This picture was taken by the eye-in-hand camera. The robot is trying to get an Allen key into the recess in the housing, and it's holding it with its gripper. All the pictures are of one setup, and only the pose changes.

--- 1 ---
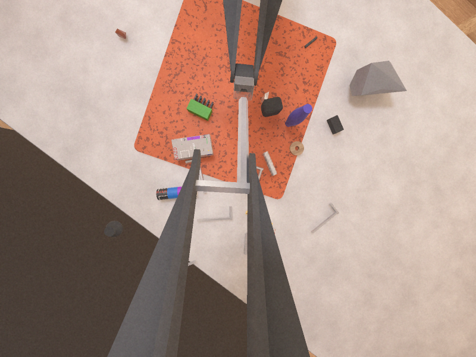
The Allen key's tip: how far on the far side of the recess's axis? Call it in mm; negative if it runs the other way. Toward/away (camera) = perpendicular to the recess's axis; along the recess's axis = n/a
0.0

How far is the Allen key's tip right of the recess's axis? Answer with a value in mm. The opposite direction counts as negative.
0.0

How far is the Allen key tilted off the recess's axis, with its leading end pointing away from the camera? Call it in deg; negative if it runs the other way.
0

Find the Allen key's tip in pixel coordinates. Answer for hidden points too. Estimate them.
(243, 100)

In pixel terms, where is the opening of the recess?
(243, 92)

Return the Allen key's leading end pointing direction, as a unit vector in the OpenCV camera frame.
[0.02, -0.86, 0.51]

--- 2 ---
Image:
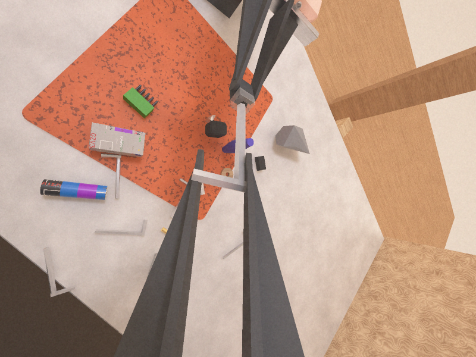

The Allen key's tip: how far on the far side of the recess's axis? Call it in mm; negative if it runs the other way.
-0.9

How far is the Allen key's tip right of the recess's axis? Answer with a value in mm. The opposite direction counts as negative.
-1.1

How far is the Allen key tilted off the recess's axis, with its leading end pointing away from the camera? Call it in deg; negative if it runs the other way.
+1

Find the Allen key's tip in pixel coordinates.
(241, 106)

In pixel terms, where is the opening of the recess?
(242, 105)

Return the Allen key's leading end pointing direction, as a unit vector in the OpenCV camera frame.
[0.02, -0.80, 0.60]

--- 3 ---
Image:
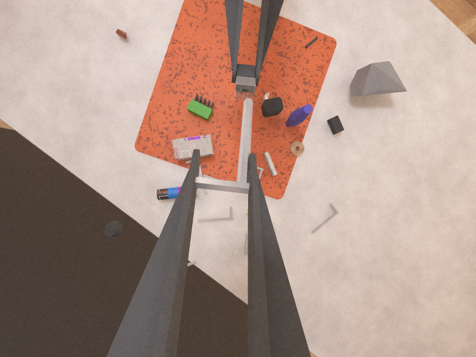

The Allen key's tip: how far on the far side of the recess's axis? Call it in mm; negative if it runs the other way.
+0.7

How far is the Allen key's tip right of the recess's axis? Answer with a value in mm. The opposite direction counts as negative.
+2.3

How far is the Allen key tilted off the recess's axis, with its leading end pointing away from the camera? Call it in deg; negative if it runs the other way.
+1

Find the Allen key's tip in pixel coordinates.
(248, 101)

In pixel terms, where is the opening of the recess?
(244, 92)

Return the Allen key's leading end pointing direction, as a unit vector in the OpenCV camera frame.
[0.07, -0.85, 0.52]

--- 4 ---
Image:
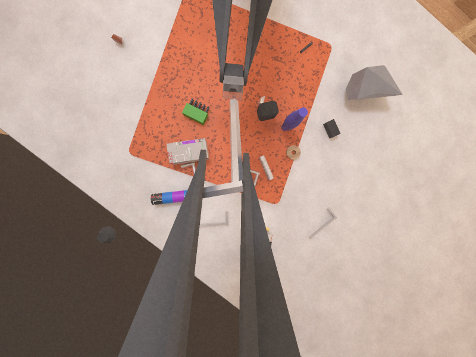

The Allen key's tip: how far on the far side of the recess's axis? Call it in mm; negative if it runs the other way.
+4.0

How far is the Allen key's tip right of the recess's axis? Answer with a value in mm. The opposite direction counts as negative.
+0.8

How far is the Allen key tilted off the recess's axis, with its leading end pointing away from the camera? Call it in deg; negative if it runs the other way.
+1

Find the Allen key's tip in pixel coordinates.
(233, 102)

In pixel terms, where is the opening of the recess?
(232, 92)

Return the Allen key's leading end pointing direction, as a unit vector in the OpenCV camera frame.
[-0.04, -0.84, 0.54]

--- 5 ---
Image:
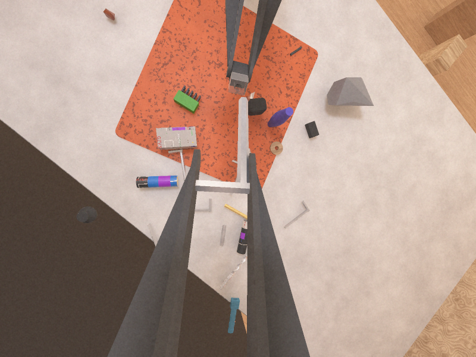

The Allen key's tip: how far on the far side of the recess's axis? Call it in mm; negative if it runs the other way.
-8.2

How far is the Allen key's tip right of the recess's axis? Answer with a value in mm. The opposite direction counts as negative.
+3.9

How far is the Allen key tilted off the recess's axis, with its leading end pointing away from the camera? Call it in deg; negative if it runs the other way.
0

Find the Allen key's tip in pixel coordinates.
(243, 100)

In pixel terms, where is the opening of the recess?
(238, 87)

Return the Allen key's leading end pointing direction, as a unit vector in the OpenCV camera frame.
[0.02, -0.86, 0.51]

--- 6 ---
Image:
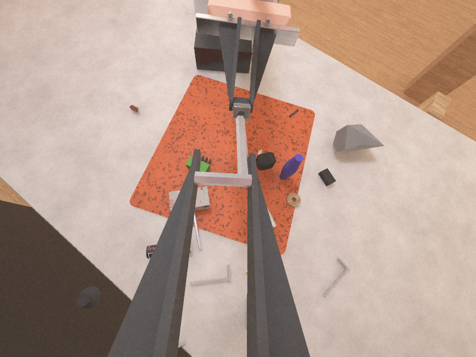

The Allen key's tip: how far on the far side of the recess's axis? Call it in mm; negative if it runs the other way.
-1.2

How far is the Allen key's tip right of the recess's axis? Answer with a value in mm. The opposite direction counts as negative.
-1.1

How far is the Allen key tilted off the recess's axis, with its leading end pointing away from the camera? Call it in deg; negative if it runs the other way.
-3

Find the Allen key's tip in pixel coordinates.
(240, 118)

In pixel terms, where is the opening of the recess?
(241, 115)

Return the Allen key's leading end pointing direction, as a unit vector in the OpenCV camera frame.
[-0.02, -0.66, 0.75]

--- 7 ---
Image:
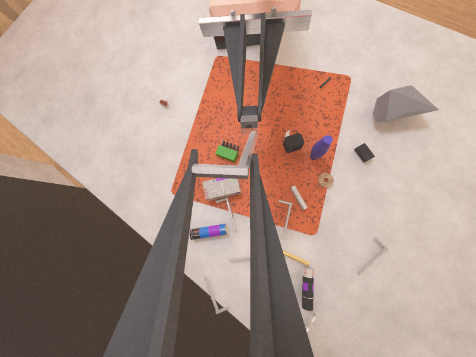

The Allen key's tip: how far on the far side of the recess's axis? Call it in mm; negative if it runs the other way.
-0.5

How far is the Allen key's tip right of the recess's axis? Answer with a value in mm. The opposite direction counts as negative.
+3.6

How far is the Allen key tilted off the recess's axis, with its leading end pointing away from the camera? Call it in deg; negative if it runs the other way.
+20

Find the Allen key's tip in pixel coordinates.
(253, 134)

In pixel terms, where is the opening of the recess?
(249, 128)

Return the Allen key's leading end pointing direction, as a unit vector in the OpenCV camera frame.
[0.15, -0.46, 0.88]

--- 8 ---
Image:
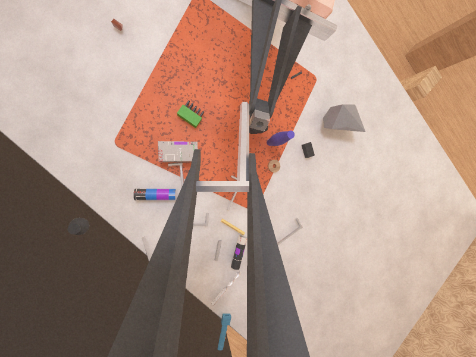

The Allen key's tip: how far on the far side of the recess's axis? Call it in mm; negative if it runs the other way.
-25.2

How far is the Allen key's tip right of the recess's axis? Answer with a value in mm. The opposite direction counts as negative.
-10.4

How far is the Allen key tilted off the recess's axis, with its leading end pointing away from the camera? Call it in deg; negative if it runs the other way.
+3

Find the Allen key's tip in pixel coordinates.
(244, 104)

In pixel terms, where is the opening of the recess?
(259, 124)

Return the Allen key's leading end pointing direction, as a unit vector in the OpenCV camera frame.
[0.03, -0.82, 0.57]
